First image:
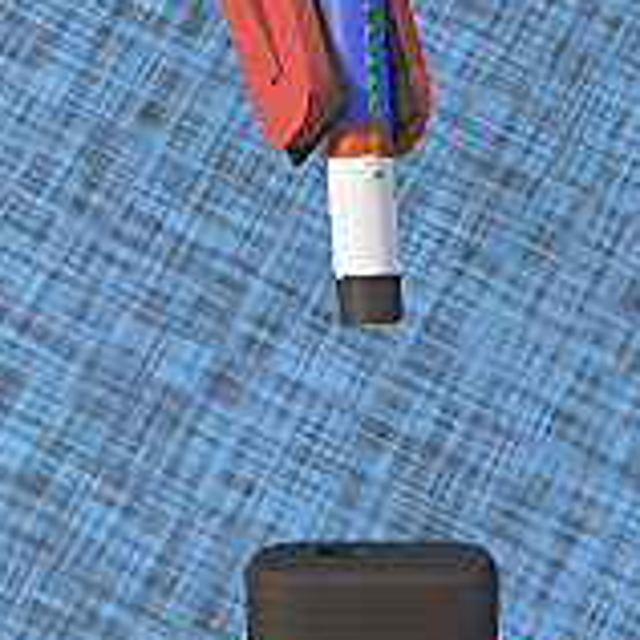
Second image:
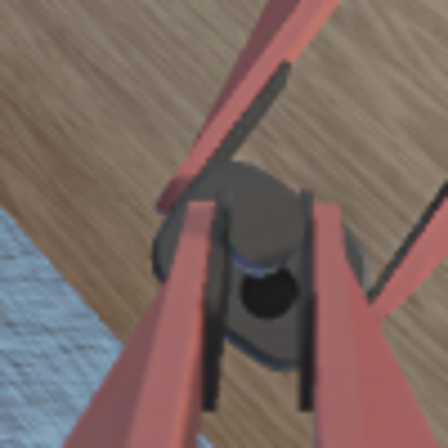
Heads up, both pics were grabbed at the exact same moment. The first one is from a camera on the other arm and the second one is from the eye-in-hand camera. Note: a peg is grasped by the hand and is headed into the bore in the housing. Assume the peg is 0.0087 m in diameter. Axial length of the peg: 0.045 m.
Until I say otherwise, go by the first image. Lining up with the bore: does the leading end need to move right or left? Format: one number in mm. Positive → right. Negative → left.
-3.5

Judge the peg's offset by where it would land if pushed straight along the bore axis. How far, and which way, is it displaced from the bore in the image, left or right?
3.5 mm right

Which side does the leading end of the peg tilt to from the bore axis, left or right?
Right
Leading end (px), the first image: x=371, y=324
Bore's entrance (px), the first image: x=348, y=551
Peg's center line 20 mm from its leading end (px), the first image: x=360, y=169
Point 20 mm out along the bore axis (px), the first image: x=346, y=408
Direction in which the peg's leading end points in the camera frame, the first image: [0.05, 0.98, 0.21]
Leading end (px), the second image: x=257, y=246
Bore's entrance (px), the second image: x=268, y=290
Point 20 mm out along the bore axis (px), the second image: x=268, y=279
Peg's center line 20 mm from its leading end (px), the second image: x=261, y=239
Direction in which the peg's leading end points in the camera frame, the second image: [-0.13, 0.11, 0.99]
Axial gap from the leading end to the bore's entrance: 31.5 mm
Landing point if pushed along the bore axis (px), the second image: x=258, y=267
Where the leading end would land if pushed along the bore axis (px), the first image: x=374, y=554

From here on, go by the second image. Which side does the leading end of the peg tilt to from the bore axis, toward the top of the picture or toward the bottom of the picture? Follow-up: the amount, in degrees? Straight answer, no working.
4 deg up

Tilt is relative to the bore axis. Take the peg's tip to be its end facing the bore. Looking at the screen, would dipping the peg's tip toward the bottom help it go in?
Yes
